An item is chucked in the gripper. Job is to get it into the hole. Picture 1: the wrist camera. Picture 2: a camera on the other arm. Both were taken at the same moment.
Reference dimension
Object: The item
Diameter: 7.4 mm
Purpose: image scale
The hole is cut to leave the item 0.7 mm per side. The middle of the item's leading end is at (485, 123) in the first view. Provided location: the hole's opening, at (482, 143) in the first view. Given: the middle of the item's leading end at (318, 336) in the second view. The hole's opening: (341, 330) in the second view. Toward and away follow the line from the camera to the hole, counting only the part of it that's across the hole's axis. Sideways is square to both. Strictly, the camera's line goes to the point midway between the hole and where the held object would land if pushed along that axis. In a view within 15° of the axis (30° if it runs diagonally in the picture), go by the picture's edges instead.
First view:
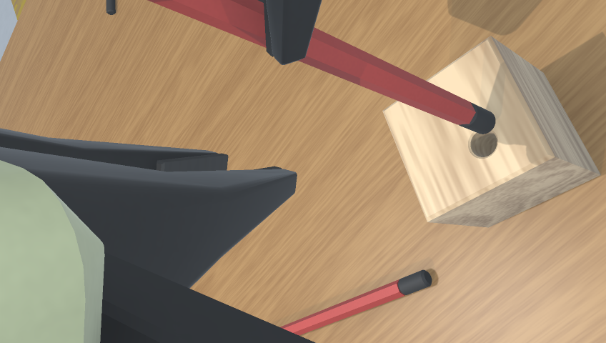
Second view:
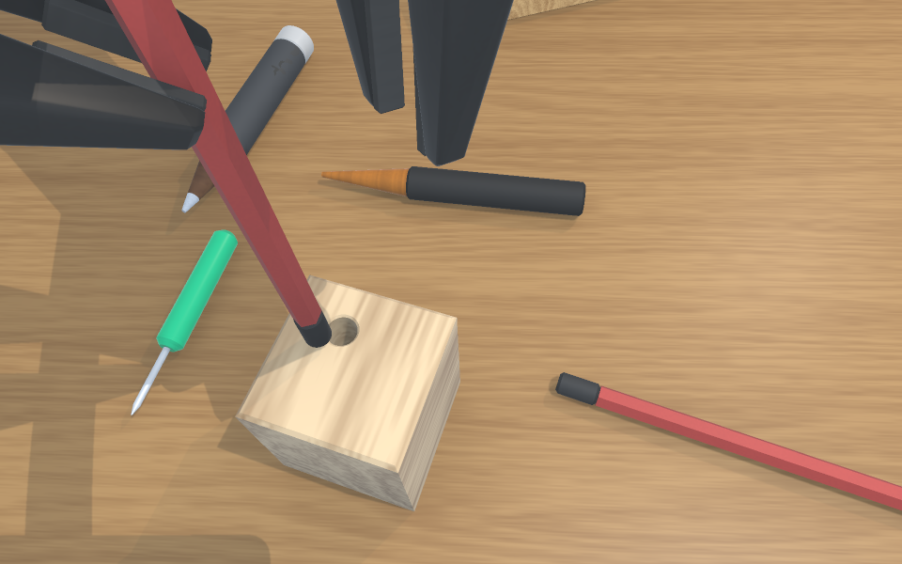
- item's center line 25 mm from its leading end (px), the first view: (444, 104)
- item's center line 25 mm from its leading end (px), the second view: (295, 293)
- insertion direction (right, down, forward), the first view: [0.68, 0.11, 0.73]
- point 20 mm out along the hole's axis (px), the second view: (326, 294)
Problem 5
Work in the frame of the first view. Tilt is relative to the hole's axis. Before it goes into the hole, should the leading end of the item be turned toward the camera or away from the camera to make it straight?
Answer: away
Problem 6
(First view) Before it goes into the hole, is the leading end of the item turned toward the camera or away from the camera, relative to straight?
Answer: toward
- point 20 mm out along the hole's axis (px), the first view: (452, 132)
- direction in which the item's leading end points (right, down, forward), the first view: [0.69, 0.14, 0.71]
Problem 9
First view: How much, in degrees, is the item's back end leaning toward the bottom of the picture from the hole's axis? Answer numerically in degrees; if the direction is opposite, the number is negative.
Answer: -0.6
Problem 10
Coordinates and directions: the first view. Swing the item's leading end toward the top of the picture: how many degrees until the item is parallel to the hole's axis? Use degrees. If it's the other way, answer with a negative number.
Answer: 0.6
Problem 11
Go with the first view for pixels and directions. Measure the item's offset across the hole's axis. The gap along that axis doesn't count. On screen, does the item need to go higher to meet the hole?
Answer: No
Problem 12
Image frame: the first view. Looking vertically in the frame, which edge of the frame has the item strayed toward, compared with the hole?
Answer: The top edge
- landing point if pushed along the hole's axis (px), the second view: (320, 340)
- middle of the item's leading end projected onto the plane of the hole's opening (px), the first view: (488, 124)
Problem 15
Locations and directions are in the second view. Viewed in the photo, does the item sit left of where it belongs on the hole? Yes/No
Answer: Yes
